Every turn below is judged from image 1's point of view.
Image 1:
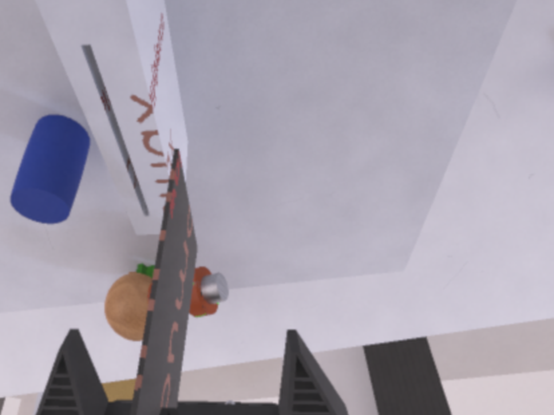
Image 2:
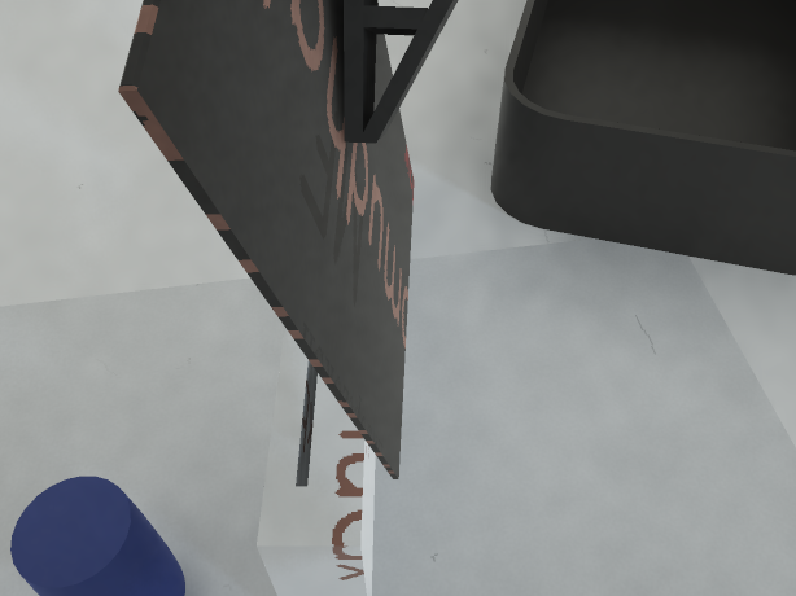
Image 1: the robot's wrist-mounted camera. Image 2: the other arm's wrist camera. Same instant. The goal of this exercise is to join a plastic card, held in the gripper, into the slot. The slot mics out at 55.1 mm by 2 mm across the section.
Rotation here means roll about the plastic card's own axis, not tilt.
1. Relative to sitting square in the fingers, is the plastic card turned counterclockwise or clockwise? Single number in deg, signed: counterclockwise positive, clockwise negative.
1
